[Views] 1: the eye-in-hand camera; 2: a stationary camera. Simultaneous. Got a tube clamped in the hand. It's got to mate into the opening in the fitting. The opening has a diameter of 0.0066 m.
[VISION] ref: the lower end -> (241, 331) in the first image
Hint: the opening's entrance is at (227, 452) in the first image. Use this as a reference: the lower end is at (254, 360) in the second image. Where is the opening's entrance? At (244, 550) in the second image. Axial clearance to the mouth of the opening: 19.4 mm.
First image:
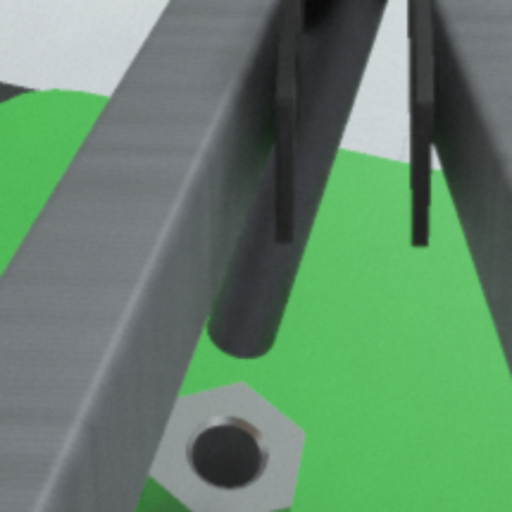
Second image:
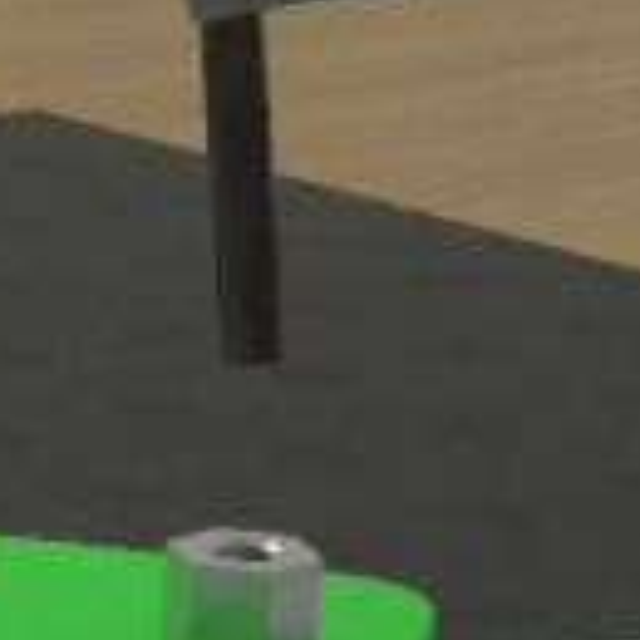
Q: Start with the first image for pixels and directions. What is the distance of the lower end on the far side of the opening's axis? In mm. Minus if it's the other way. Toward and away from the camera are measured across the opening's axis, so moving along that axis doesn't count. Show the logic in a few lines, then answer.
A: The first image: lower end at (241, 331), opening at (227, 452)
The second image: lower end at (254, 360), opening at (244, 550)
Let g be the gap along the axis, d the offset away from the first image's camera, and s the offset to the right in the first image
s ≈ -1.0 mm
In the first image it looks 10.2 mm out along the axis: 0.52 g + 0.86 d = 10.2
In the second image it looks 18.4 mm out along the axis: 0.96 g + 0.04 d + 0.27 s = 18.4
Solving: g = 19.4 mm, d = 0.1 mm
Answer: 0.1
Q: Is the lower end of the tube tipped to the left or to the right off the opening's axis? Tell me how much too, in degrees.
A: left, 4 deg
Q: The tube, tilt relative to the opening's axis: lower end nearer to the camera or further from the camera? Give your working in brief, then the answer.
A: If it were straight, the tube would be seen about 34° from end-on
It's seen about 42° from end-on
Its upper end leans 42 - 34 = 8° further from the camera, so its lower end points nearer to the camera
Answer: nearer
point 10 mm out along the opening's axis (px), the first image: (239, 394)
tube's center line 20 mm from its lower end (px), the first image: (292, 170)
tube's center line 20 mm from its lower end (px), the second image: (240, 156)
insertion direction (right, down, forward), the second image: [-0.03, 0.96, 0.28]
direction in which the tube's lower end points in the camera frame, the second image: [0.09, 0.98, 0.17]
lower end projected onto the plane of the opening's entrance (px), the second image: (240, 552)
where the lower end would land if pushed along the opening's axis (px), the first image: (216, 448)
